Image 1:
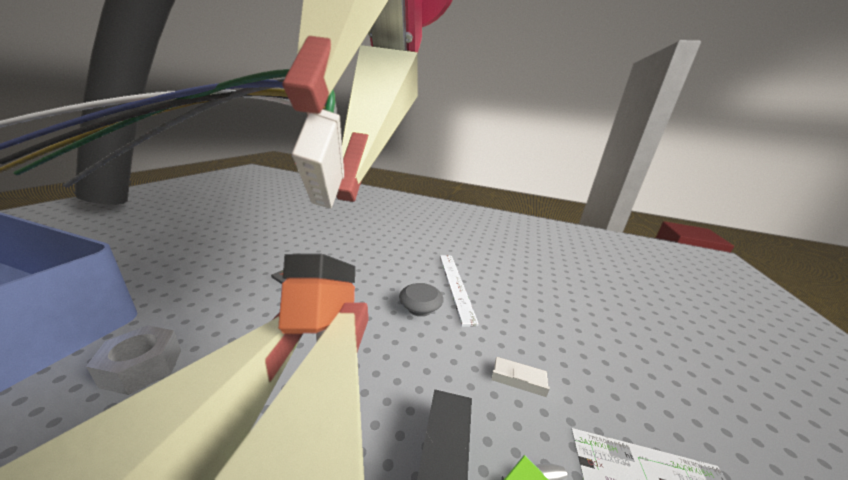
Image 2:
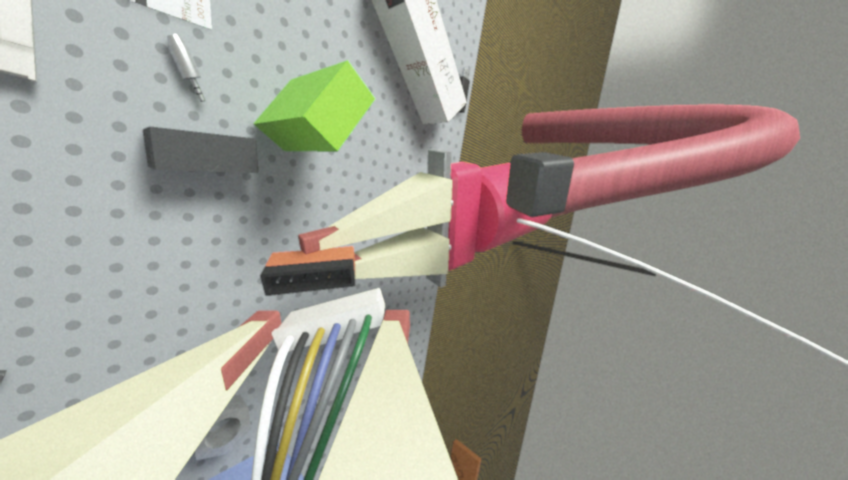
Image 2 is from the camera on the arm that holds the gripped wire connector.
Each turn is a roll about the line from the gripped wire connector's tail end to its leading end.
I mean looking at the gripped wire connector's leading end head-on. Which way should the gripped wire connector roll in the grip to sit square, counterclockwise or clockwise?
Counterclockwise
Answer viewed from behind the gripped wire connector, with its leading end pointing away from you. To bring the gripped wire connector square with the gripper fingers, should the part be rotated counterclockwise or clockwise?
Clockwise
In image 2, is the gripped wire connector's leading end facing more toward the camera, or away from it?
Away
